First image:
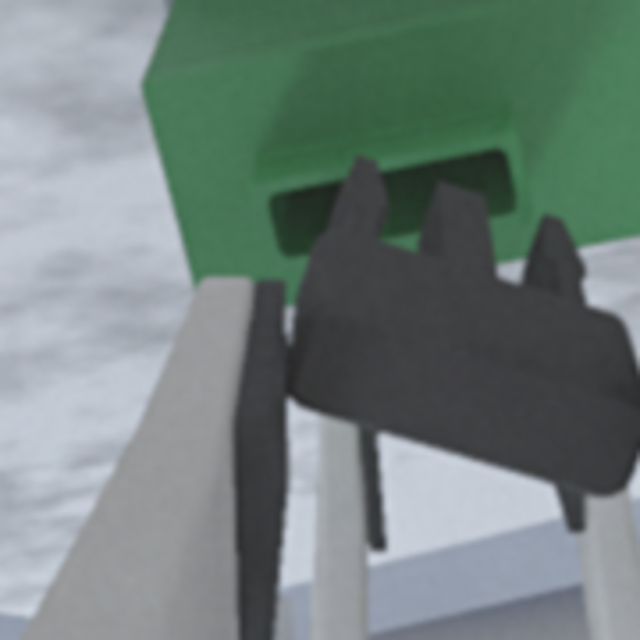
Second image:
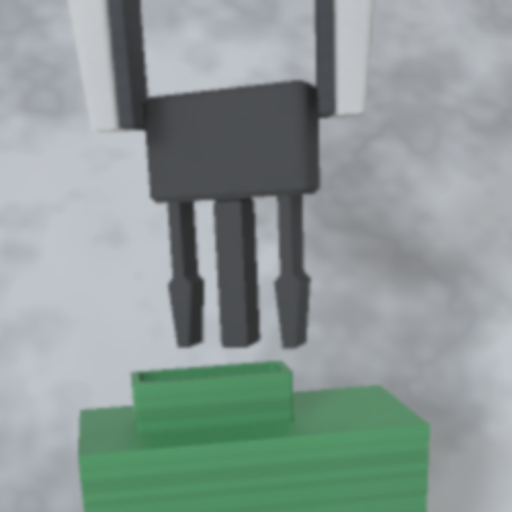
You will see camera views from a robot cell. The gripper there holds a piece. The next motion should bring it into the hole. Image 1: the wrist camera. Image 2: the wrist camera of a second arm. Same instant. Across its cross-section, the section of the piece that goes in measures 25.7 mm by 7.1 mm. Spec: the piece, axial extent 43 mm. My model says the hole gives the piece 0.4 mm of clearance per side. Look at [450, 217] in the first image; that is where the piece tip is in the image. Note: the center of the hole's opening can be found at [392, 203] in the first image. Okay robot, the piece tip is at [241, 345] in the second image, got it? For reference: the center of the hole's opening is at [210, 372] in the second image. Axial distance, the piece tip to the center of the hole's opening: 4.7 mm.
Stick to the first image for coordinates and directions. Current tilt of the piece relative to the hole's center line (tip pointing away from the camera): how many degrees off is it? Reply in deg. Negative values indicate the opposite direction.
3
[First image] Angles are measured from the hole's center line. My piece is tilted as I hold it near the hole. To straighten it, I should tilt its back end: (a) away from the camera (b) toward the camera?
a
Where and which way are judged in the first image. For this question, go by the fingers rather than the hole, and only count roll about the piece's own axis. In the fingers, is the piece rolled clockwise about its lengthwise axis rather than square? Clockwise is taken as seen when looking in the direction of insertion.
Yes
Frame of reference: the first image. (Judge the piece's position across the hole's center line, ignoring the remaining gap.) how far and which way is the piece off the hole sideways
6.0 mm right
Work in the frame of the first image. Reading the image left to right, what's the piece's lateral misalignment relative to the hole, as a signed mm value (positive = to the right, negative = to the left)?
+6.0 mm
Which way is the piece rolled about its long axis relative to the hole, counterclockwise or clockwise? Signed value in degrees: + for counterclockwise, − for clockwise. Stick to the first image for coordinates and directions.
-30
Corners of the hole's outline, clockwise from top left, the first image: [264, 194], [506, 145], [520, 212], [281, 260]
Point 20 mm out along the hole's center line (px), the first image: [396, 284]
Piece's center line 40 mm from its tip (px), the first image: [468, 388]
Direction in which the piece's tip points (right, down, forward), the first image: [0.00, -0.22, 0.98]
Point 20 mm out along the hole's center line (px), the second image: [204, 261]
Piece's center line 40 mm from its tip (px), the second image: [229, 110]
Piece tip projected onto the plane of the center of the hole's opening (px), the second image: [242, 370]
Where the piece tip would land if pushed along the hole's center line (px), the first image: [448, 200]
